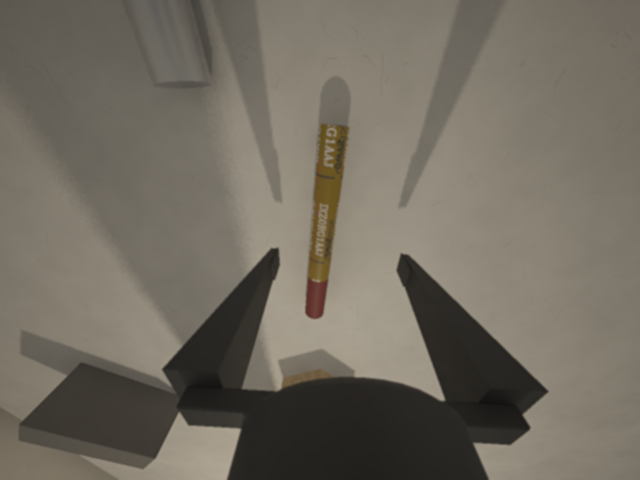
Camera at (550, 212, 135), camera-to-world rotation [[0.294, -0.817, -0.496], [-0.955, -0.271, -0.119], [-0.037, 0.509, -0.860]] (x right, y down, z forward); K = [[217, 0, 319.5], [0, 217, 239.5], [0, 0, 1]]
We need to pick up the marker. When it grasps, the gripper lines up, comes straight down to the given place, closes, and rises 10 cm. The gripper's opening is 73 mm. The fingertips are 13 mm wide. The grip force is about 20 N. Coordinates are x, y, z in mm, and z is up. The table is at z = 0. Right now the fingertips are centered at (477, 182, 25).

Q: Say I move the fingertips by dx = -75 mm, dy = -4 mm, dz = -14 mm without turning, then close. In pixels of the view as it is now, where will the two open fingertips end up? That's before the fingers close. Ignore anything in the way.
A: (269, 316) and (355, 321)

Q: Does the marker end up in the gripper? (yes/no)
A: no
